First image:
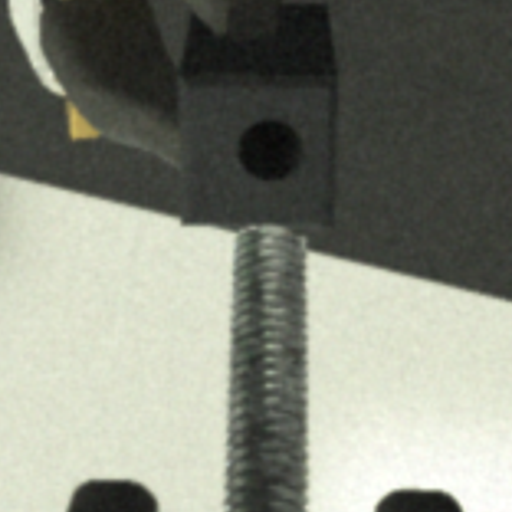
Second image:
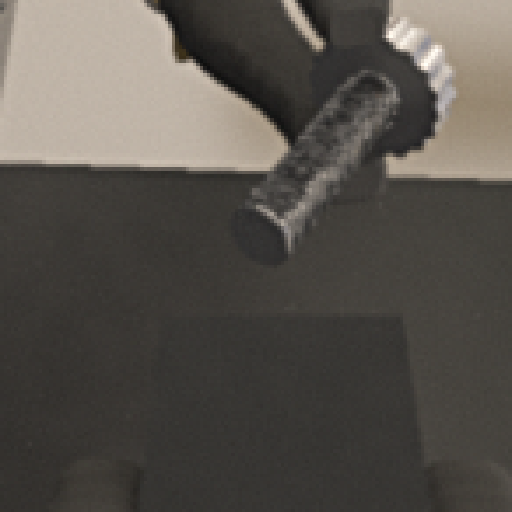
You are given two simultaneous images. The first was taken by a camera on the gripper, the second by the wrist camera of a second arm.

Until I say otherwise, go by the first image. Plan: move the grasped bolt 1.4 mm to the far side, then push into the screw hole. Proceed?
No. Swing the grasped bolt's rear end 27° to the near side, pivoting on its leading end. Then make that move, and guide it straight in.
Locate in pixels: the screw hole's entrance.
(270, 150)
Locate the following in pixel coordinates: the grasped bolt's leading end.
(269, 241)
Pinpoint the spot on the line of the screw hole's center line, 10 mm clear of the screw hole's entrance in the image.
(270, 189)
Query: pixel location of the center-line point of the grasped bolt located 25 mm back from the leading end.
(266, 488)
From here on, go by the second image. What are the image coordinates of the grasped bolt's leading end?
(259, 238)
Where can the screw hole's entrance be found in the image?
(272, 406)
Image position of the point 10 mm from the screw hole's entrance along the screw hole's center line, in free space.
(272, 329)
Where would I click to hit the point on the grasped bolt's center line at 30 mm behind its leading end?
(365, 105)
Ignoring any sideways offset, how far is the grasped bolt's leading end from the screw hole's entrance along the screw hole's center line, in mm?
24.1 mm
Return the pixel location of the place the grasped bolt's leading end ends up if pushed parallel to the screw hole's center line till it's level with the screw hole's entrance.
(257, 405)
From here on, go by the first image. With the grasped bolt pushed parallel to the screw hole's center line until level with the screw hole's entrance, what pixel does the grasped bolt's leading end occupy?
(269, 140)
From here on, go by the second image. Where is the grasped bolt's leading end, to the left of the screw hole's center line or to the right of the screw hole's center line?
Left
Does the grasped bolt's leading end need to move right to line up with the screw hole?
Yes
